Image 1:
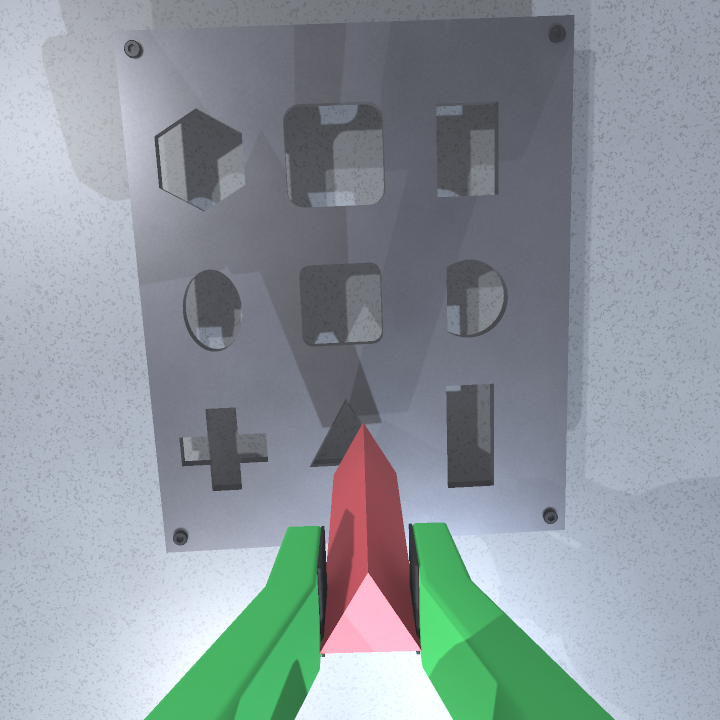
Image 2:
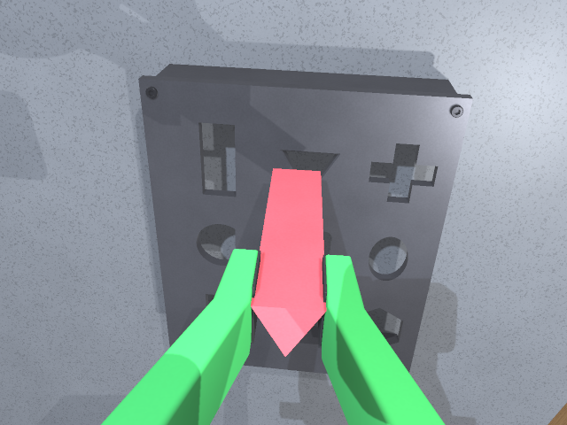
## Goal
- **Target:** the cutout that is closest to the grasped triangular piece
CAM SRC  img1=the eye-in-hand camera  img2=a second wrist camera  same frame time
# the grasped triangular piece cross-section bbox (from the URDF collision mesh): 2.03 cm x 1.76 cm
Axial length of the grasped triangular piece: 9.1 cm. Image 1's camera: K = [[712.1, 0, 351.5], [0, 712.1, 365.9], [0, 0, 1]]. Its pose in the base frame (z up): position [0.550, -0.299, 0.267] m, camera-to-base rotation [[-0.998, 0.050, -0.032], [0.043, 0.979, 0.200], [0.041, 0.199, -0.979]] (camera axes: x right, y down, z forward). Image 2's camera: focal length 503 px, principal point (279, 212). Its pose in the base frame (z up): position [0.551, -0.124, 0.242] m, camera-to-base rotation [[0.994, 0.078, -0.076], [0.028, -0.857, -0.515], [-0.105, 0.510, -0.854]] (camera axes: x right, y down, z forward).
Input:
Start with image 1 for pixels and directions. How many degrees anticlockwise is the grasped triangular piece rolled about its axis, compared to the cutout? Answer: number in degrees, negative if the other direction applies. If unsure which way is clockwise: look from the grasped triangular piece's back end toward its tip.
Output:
0
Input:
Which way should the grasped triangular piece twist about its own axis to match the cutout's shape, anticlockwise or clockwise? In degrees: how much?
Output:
0 degrees
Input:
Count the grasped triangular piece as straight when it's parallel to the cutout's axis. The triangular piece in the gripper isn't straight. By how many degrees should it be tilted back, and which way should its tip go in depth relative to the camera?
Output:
2°, tip away from the camera
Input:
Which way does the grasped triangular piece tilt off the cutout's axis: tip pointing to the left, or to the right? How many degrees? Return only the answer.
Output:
3 degrees right
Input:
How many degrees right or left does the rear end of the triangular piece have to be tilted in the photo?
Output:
3° right.
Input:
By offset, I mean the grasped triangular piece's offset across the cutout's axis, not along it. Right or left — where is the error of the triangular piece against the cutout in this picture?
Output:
Right
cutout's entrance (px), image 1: (347, 443)
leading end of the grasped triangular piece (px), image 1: (364, 457)
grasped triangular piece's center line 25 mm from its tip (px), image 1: (365, 488)
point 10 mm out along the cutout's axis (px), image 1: (348, 452)
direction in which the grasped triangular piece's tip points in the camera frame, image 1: [0.01, -0.24, 0.97]
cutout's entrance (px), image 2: (309, 167)
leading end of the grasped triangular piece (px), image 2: (296, 182)
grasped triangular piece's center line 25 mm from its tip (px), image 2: (294, 209)
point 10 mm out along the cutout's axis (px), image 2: (307, 177)
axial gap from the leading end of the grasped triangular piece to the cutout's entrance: 15.4 mm
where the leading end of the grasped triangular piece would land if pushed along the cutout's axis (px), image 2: (298, 166)
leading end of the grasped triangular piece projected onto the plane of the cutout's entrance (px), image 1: (361, 442)
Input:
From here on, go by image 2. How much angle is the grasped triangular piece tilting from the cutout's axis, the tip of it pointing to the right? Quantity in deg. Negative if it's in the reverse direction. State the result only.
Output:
-3
